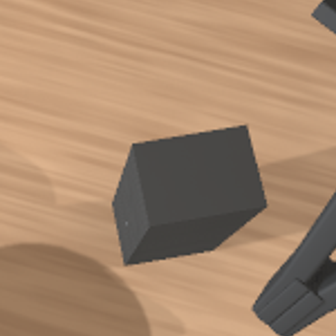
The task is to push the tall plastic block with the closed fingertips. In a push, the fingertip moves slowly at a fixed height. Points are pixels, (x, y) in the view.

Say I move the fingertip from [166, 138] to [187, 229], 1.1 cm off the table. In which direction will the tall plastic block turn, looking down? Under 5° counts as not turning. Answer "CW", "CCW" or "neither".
CW
